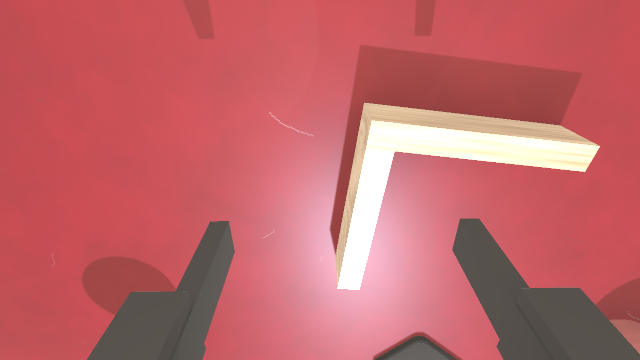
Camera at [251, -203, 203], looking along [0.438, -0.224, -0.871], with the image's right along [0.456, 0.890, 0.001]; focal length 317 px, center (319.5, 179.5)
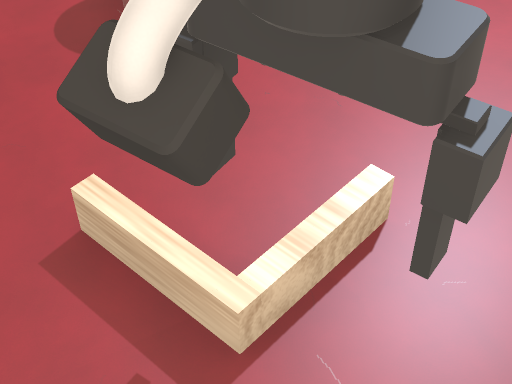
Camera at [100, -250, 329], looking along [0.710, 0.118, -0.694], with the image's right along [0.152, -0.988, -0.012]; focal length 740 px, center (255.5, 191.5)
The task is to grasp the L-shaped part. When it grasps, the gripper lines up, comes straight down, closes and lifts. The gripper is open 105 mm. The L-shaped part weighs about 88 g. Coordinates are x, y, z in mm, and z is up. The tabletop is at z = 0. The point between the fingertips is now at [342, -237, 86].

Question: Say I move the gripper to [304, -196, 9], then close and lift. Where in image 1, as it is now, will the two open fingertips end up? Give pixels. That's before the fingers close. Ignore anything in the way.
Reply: [284, 86] and [458, 83]

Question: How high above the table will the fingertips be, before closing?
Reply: 9 mm

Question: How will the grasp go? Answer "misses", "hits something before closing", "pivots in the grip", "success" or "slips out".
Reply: misses
